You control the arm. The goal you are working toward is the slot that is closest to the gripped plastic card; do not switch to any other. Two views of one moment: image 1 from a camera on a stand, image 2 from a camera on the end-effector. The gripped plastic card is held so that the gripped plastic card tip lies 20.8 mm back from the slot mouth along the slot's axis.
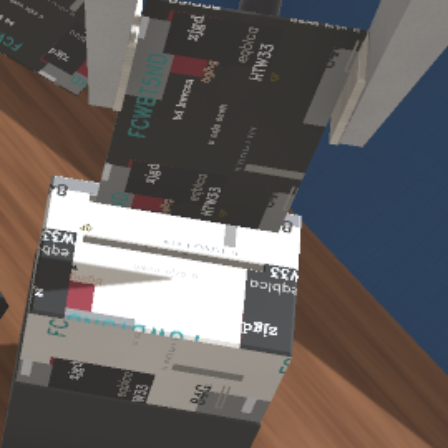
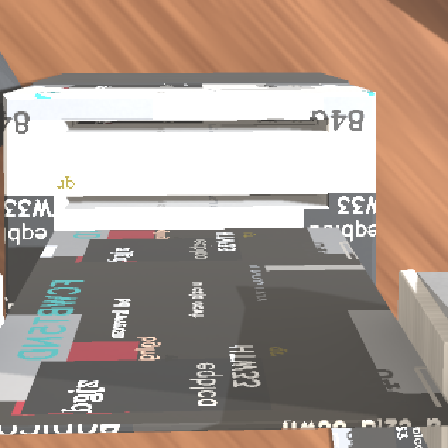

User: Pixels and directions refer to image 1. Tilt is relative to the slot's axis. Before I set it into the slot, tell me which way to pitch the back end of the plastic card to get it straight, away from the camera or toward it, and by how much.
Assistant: Away from the camera by 2°
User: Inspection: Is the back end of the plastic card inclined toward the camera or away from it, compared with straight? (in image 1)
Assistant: The back end is inclined 2° toward the camera.
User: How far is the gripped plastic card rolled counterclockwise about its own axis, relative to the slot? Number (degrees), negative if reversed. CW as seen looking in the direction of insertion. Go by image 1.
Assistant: 0
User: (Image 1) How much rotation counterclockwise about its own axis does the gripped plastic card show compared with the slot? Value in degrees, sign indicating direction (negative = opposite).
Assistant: 0
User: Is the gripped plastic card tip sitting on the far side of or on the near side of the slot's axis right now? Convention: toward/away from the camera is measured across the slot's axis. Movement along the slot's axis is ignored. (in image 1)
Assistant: near side
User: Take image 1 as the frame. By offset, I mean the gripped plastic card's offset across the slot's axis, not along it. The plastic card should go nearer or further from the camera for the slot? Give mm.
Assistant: Further, 2.1 mm.
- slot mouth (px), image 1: (173, 252)
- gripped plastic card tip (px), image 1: (186, 217)
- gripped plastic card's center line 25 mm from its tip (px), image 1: (204, 165)
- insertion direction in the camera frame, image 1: [-0.03, 0.48, 0.88]
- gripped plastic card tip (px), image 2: (197, 230)
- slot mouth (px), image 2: (196, 201)
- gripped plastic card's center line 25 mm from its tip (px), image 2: (198, 267)
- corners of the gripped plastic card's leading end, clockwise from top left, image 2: (62, 230), (331, 227), (331, 231), (62, 234)
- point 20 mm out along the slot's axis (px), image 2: (196, 219)
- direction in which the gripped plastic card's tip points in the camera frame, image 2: [-0.04, -0.08, 1.00]
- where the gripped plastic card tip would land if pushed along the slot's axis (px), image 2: (197, 211)
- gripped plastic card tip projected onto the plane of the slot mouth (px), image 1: (173, 258)
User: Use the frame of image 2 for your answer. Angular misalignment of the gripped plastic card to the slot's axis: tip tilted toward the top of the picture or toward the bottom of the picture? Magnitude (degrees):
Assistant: 2° up
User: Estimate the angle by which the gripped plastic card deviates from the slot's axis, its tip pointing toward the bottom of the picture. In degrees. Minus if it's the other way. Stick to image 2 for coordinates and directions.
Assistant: -2
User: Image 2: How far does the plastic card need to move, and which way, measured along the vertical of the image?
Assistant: 2.1 mm toward the top
